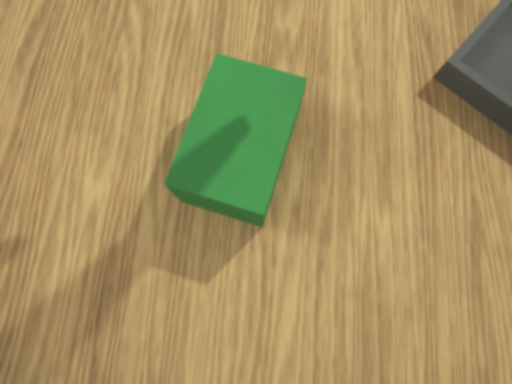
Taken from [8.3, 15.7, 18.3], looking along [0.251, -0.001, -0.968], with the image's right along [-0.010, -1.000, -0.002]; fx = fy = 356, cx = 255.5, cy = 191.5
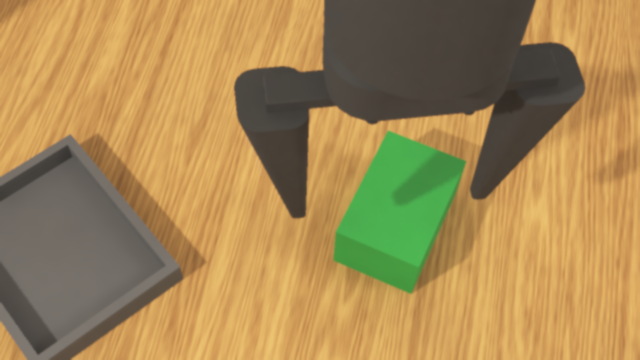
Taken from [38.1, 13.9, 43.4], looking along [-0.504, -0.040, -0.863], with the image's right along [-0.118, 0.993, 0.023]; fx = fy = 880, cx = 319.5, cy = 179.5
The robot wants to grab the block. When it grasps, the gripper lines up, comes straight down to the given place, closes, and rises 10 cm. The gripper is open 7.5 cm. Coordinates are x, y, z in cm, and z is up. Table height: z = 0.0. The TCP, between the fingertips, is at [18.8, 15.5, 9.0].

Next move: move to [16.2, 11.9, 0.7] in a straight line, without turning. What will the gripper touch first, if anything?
The block
